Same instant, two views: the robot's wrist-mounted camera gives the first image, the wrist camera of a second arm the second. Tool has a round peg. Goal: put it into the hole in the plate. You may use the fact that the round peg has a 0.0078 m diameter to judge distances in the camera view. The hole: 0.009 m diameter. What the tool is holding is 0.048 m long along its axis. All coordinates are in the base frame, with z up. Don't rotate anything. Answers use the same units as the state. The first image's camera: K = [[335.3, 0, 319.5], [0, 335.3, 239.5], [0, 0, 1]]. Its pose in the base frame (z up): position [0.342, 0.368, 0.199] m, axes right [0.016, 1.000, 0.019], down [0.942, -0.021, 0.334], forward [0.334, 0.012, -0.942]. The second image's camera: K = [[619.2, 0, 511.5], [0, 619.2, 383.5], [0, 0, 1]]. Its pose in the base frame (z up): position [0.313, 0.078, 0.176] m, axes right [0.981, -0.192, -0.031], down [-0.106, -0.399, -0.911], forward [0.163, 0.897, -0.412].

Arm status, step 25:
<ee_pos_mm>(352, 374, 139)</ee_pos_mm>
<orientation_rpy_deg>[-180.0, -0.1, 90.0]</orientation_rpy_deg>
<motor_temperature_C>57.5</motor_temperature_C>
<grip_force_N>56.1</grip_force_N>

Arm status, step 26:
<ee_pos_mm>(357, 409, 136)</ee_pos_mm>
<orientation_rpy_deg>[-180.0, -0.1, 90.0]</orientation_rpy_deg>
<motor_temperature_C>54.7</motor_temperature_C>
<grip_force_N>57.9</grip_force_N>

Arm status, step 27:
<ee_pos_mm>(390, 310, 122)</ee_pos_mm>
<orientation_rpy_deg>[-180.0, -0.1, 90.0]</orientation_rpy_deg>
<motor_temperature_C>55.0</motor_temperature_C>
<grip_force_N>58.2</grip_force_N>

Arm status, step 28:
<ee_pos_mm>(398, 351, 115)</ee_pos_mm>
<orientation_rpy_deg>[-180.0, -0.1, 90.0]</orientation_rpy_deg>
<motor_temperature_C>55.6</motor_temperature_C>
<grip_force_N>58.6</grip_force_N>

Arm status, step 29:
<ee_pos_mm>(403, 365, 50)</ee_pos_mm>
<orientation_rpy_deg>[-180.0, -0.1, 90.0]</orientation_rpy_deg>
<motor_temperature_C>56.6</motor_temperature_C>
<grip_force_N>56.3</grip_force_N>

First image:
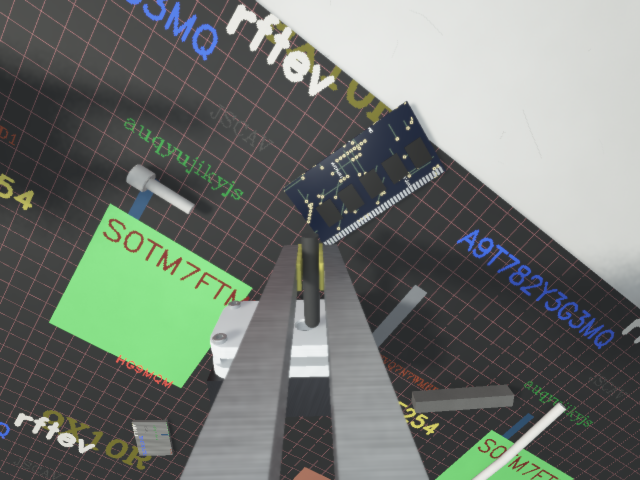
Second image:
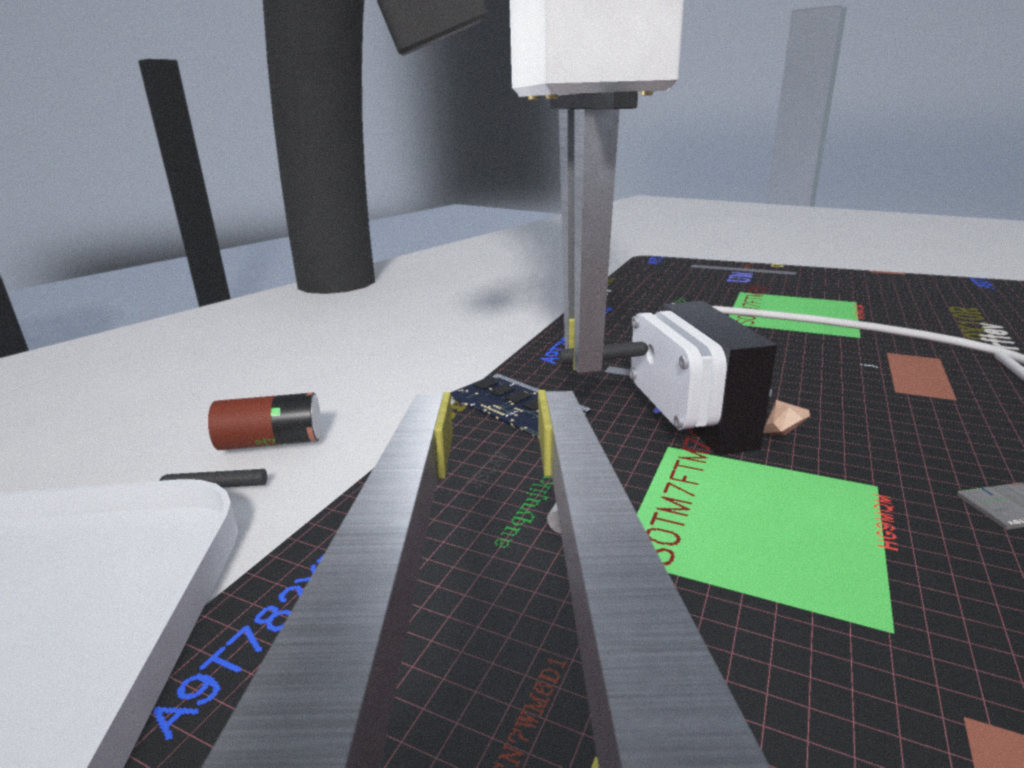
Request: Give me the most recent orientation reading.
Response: [-180.0, -0.1, 90.0]

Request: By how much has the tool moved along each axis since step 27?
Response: (13, 55, -72)

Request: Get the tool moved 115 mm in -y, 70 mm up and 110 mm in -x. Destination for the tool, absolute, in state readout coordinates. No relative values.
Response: (293, 250, 120)
